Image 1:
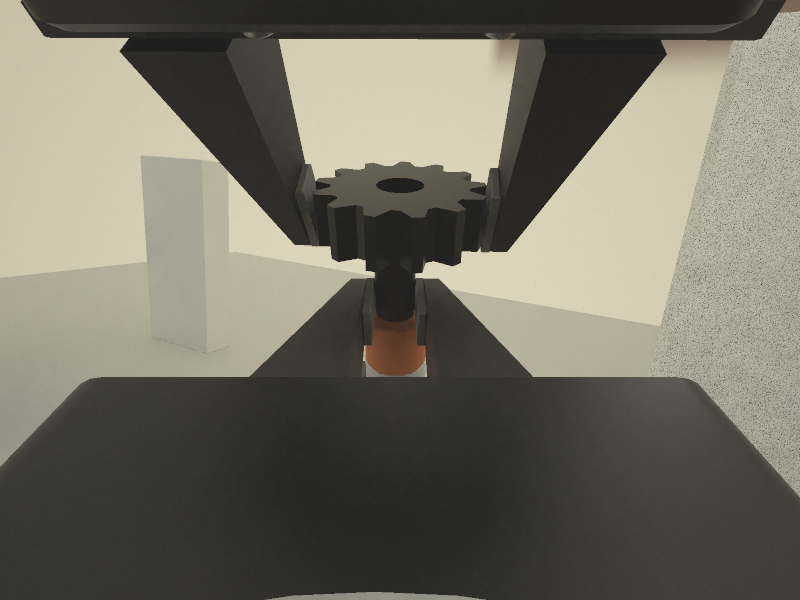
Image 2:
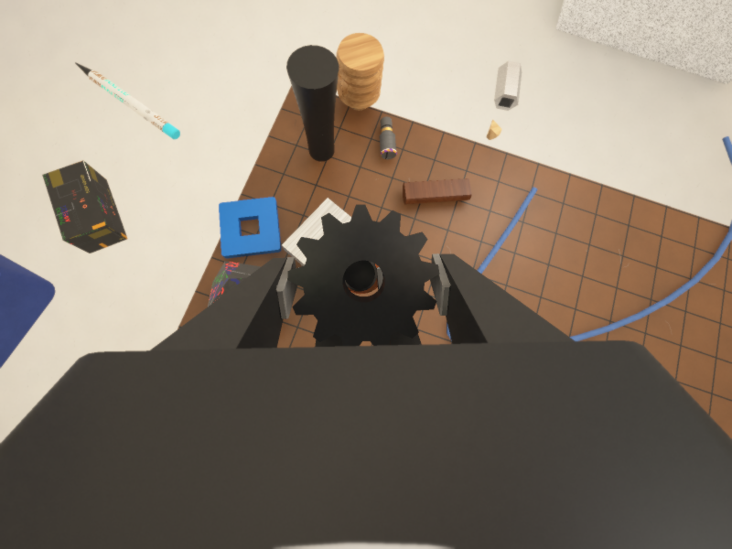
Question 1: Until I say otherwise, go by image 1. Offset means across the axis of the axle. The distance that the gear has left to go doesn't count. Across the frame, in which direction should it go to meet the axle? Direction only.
left
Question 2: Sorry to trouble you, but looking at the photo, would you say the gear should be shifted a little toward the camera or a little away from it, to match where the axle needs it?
away
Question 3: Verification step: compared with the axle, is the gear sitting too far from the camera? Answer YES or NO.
NO
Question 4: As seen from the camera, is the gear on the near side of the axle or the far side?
near
